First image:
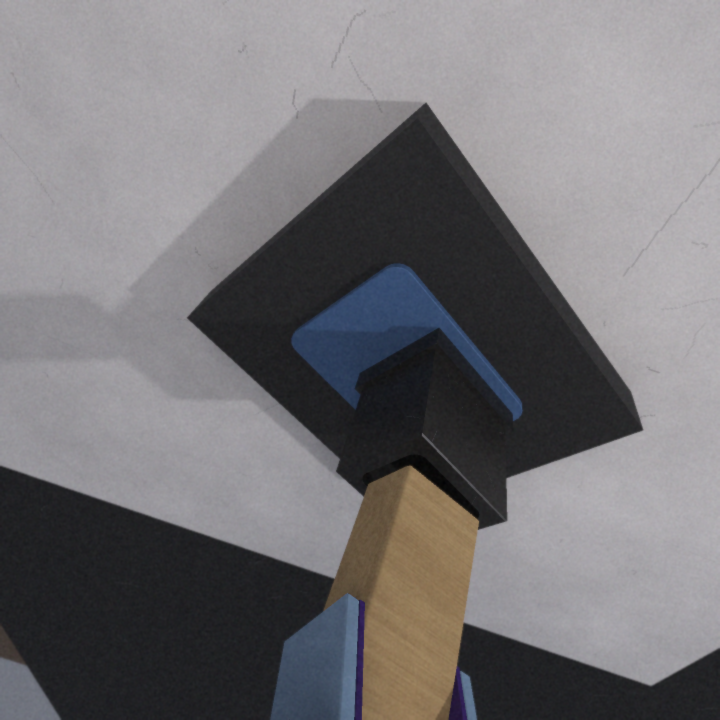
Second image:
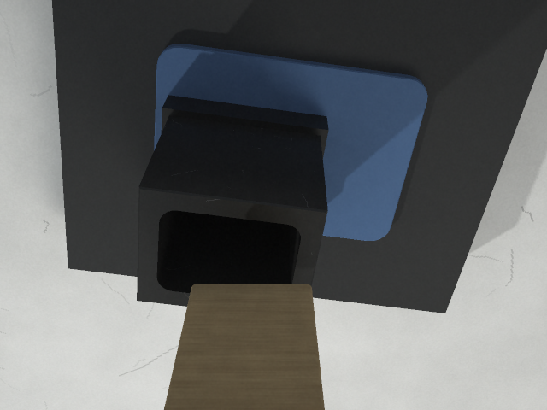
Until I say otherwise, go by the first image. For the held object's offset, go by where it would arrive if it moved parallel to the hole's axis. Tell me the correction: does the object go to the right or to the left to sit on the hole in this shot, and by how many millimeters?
To the left, 0.9 millimeters
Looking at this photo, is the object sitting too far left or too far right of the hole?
It's sitting too far right.
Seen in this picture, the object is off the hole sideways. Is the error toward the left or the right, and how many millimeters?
Toward the right, 0.9 mm
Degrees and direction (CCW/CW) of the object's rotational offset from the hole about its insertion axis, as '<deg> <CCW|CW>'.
8 CCW
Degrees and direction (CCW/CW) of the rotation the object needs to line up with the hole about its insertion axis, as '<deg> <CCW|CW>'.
8 CW
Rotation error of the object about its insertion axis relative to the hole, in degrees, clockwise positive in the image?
-8
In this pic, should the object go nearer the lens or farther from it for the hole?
Farther
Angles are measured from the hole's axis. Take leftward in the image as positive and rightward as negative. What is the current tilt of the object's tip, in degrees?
-5°
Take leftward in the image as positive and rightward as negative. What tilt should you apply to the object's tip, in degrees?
5°
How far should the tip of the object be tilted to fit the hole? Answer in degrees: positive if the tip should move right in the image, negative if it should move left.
-5°
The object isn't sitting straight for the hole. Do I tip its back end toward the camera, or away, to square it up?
Toward
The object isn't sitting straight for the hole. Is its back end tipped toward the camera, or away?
Away
